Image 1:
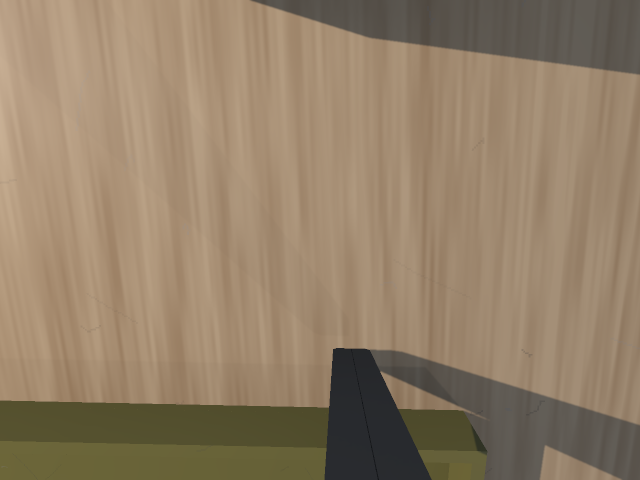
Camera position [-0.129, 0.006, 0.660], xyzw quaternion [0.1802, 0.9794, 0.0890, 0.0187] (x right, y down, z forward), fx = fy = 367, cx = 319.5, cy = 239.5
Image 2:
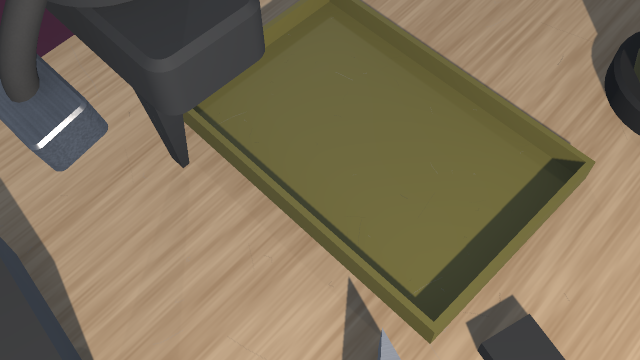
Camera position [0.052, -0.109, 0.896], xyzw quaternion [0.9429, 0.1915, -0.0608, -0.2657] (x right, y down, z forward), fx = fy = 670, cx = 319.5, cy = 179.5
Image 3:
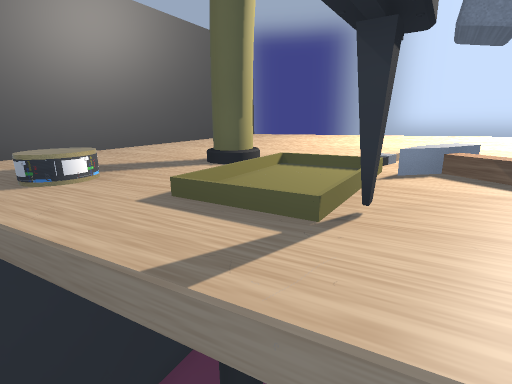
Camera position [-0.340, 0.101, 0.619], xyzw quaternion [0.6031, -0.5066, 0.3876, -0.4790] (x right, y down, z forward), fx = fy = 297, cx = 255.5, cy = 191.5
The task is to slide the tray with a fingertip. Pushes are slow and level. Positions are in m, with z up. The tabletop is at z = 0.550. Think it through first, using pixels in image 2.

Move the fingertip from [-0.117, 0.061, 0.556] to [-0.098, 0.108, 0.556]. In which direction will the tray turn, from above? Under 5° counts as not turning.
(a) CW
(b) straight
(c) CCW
Center of mass: [372, 139]
Path: [181, 162] to [243, 114]
Looking along the push, its line passes 0.070 m left of the center of mass.
Pushing on the left turns it clockwise.
Answer: a
